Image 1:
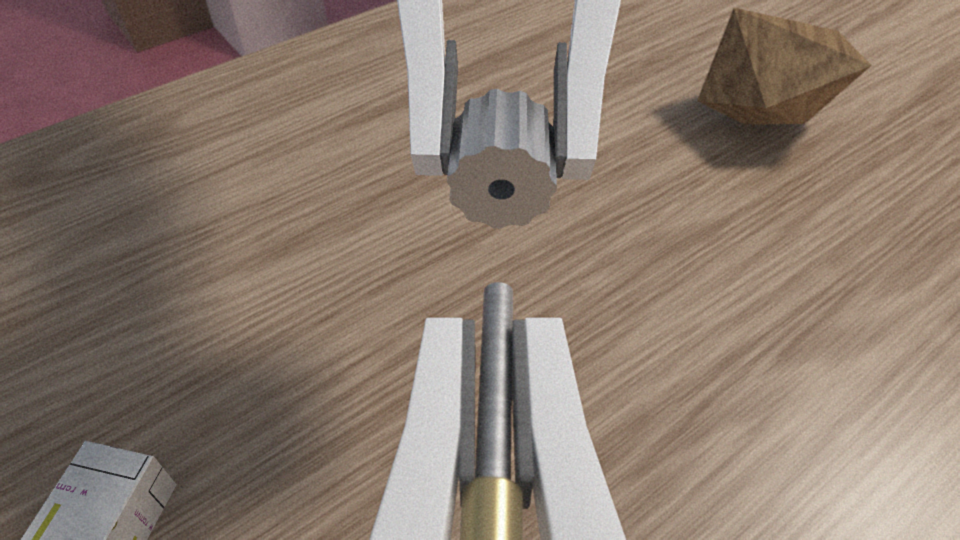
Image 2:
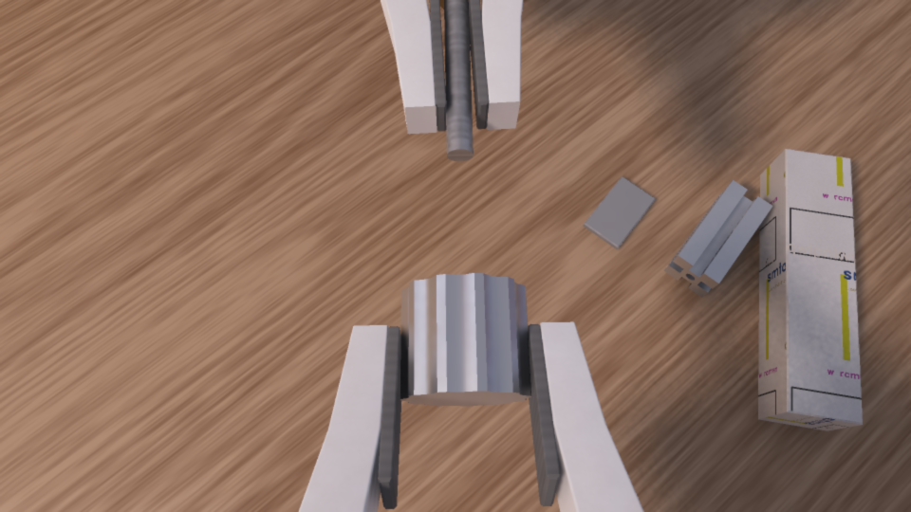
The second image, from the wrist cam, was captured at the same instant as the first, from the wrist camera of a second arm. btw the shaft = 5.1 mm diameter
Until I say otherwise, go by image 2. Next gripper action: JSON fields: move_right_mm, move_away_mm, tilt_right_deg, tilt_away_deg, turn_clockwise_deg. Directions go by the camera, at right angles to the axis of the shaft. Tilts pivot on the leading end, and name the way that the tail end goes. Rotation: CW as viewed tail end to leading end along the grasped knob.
{"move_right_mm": 0.0, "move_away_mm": -0.1, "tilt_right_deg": 0, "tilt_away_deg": 0, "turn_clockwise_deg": 0}
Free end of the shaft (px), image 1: (498, 291)
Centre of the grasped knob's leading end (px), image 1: (501, 189)
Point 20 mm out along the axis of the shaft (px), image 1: (500, 212)
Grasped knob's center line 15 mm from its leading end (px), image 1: (503, 143)
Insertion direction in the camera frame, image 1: [-0.04, 0.74, -0.67]
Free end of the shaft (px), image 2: (460, 155)
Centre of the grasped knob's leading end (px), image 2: (463, 291)
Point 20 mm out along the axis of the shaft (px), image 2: (462, 254)
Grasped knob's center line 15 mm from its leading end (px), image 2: (465, 376)
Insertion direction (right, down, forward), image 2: [-0.02, -0.95, 0.32]
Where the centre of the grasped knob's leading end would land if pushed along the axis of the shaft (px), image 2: (460, 155)
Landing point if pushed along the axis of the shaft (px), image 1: (498, 292)
